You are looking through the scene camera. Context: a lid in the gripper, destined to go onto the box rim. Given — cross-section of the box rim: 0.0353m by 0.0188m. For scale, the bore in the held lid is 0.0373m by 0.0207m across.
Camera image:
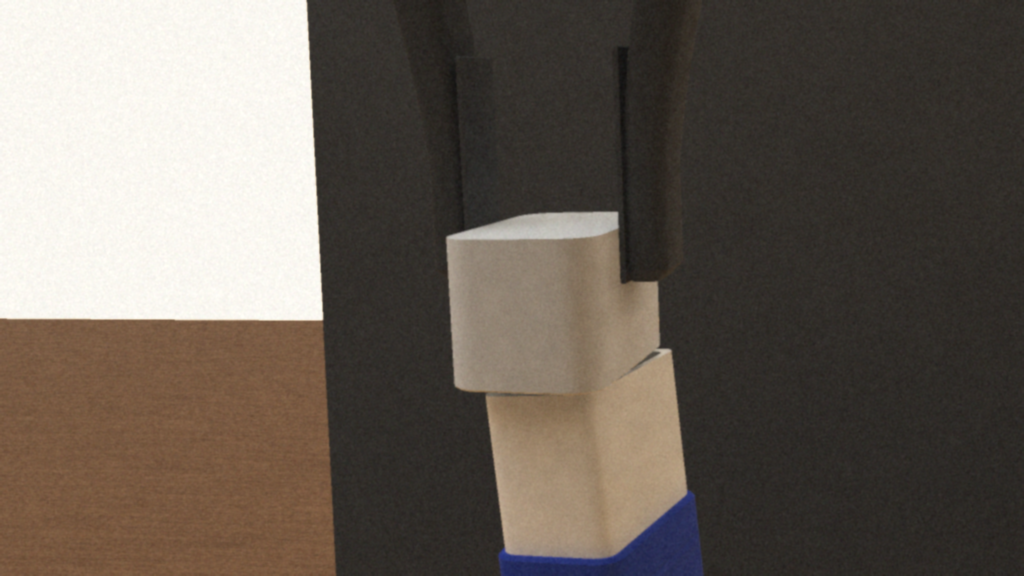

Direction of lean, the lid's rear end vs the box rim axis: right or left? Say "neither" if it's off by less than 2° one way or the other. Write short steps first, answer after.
Leading end at (562, 364)
20 mm back along its center line: (557, 240)
If it were straight, that would be at (547, 241)
The difference has a component of 9.6 px right
At about 6.32 px/mm, that's 9.6 / 6.32 = 1.5 mm
Its rear end leans asin(1.5 / 20) = 4° that way, so its leading end points left
So: right

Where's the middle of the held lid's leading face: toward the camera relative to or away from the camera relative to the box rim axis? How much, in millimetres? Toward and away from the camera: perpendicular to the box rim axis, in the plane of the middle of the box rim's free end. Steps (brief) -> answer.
Leading end at (562, 364), box rim at (582, 371)
Gap along the axis ≈ 1.7 mm
Pushed straight on, it lands at (564, 375)
Its miss has a component of 1.5 px toward the camera
Scale that way ≈ 1.1 px/mm
Offset = 1.5 / 1.1 = 1.4 mm
So: toward, 1.4 mm

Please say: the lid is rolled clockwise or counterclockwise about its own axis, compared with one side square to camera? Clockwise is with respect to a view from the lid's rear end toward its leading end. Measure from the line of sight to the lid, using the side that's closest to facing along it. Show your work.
Across its leading end, its midline runs from (493, 362) to (635, 367)
Square to the camera, that would run from (488, 368) to (637, 361)
So it's rolled about 19° clockwise
So: clockwise

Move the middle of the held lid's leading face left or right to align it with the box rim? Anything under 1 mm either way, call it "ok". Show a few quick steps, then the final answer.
Leading end at (562, 364), box rim at (582, 371)
Gap along the axis ≈ 1.7 mm
Pushed straight on, it lands at (564, 375)
Its miss has a component of 19.0 px left
Scale that way ≈ 6.22 px/mm
Offset = 19.0 / 6.22 = 3.1 mm
So: right

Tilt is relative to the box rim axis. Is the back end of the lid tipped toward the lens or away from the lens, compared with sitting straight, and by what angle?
Toward the lens, 2°

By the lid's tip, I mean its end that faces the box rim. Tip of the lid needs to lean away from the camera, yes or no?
No

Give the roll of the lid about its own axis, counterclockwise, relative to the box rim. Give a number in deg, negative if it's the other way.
7
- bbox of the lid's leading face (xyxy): [458, 340, 657, 395]
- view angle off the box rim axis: 80°
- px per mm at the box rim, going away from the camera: 1.1
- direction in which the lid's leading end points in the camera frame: [0.05, 0.99, 0.14]
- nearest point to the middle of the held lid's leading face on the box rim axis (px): (581, 361)
